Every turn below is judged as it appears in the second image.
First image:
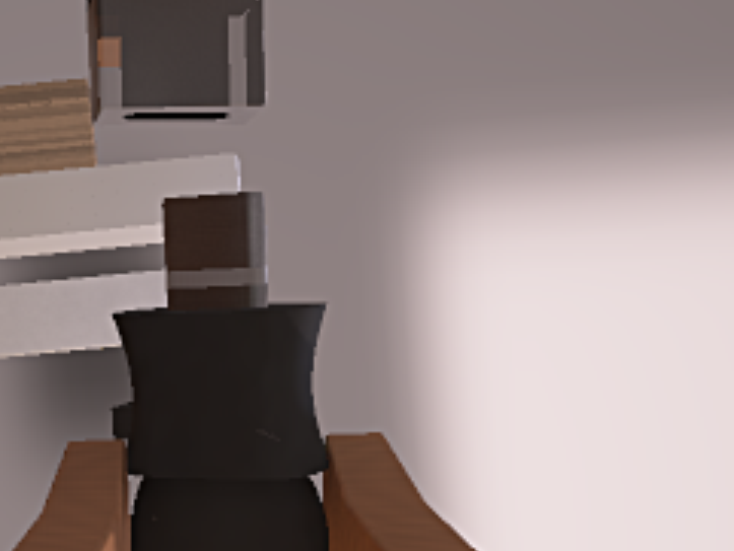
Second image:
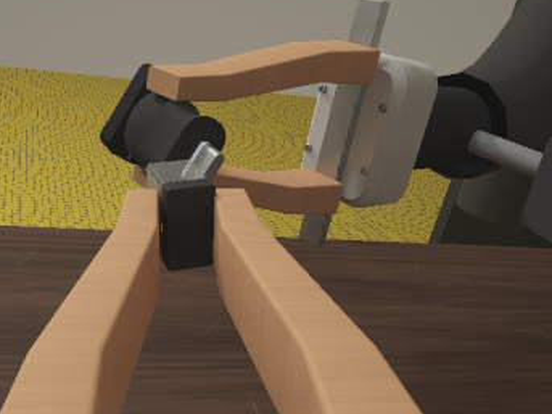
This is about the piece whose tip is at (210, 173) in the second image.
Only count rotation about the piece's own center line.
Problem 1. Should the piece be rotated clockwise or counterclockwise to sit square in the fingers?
counterclockwise
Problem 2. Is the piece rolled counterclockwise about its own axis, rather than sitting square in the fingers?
no
